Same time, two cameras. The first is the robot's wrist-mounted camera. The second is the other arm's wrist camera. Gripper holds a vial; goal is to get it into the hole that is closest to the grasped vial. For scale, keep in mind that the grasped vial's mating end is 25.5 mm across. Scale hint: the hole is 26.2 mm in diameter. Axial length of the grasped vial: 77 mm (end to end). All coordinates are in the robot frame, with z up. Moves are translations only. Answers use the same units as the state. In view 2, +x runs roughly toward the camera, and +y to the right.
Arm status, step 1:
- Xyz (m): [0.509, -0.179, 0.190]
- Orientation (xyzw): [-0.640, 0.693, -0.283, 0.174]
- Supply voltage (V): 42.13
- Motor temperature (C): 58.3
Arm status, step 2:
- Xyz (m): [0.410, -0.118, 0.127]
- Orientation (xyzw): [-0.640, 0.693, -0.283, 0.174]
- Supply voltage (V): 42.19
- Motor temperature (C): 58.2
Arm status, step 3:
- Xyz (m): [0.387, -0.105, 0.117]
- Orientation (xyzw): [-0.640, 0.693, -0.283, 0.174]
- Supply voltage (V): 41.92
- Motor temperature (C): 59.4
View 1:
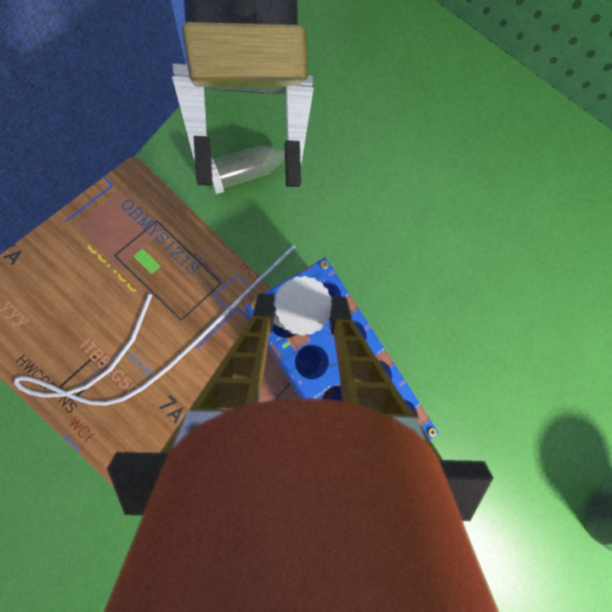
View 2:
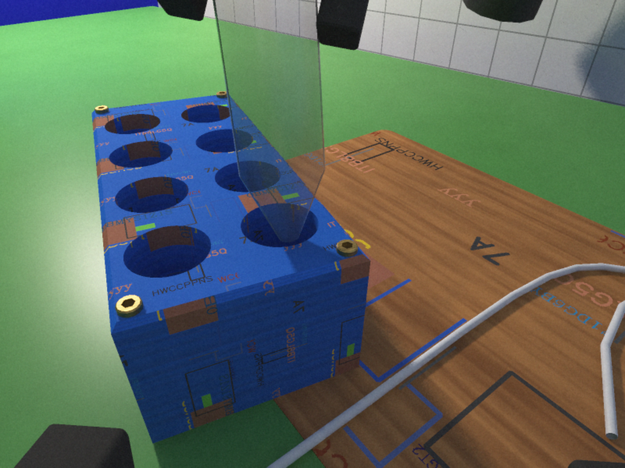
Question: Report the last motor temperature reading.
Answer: 59.4 C
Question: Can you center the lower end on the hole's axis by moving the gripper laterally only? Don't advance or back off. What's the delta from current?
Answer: [-0.008, -0.004, 0.000]
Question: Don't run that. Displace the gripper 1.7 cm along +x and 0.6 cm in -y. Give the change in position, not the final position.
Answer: [0.017, -0.006, 0.000]
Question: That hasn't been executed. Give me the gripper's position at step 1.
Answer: [0.509, -0.179, 0.190]
